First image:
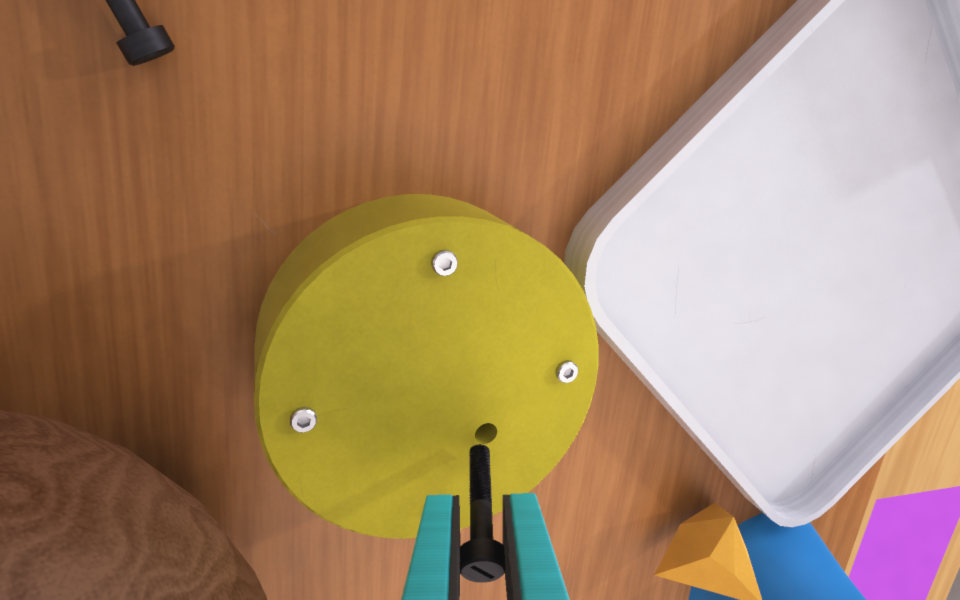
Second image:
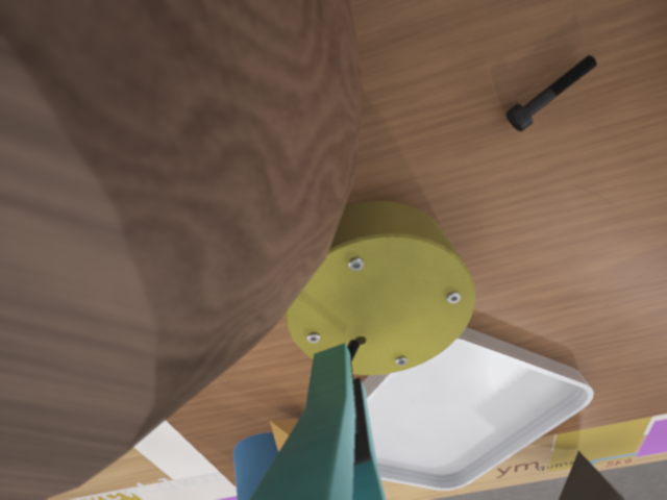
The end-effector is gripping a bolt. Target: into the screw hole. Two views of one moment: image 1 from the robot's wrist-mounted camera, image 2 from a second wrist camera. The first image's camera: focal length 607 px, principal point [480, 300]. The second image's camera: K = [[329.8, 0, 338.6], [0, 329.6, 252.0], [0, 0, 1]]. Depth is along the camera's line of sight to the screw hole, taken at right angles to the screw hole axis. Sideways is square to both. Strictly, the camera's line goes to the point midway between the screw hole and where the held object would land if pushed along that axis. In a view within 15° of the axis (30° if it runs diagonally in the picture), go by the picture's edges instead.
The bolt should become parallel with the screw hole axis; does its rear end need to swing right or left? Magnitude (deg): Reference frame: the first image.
right, 24°

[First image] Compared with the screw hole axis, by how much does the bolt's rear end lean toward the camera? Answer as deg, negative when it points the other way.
-10
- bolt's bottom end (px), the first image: [479, 450]
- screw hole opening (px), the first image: [486, 433]
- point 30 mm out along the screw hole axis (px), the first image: [552, 536]
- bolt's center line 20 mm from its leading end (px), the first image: [482, 549]
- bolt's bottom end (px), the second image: [354, 343]
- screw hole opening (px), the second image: [360, 340]
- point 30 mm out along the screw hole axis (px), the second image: [371, 421]
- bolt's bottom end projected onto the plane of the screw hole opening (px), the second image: [354, 338]
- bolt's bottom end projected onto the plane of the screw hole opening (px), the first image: [475, 443]

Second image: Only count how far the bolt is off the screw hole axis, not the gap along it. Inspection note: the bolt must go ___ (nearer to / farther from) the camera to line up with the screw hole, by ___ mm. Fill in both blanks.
Farther from, 1.8 mm

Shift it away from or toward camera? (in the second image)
Away
